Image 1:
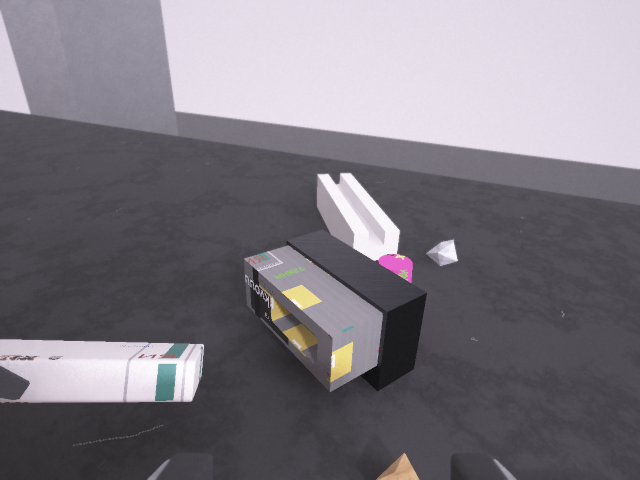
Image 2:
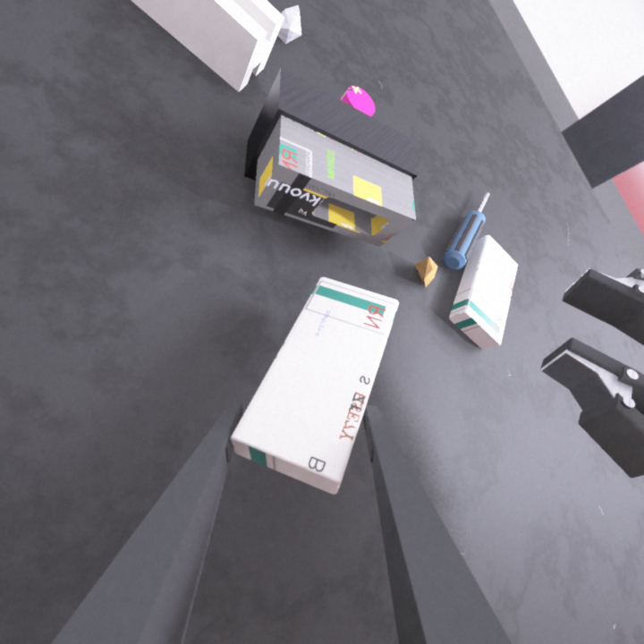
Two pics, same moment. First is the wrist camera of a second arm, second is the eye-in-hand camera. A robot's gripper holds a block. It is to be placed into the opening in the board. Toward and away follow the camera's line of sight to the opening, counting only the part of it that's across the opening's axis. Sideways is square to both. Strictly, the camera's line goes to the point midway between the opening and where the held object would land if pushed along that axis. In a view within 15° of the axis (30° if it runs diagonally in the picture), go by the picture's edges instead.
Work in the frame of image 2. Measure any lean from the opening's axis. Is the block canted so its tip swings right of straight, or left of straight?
Right
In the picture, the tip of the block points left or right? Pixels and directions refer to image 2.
right
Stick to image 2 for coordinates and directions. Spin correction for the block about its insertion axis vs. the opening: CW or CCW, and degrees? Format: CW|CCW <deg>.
CW 29
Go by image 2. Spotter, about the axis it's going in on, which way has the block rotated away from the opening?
Counterclockwise
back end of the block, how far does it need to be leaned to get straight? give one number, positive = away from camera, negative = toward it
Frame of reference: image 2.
+24°
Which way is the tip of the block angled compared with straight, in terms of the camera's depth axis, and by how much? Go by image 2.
Away from the camera, 24°
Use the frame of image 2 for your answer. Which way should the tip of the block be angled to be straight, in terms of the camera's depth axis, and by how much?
Toward the camera, 24°
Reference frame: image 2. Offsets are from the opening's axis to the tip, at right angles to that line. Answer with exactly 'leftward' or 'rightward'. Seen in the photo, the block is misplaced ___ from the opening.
rightward
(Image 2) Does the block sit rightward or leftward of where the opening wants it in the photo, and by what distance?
Rightward, 1.1 mm
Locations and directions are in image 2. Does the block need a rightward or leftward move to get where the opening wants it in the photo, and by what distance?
Leftward, 1.1 mm
